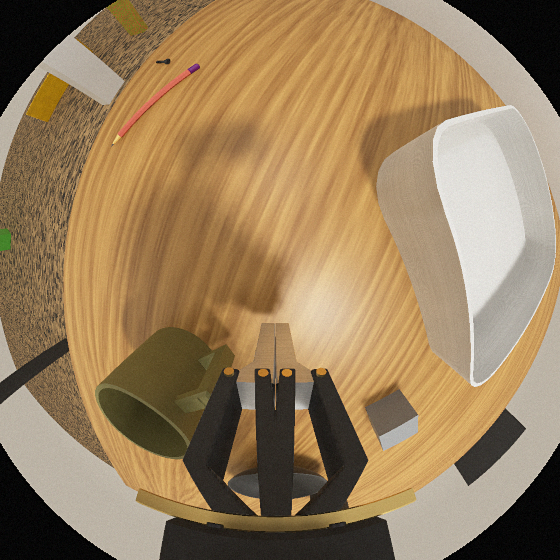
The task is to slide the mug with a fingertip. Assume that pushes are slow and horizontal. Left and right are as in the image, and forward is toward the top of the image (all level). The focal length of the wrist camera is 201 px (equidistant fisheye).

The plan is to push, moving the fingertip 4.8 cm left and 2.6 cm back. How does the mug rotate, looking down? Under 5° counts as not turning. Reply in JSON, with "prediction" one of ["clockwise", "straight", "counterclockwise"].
{"prediction": "straight"}
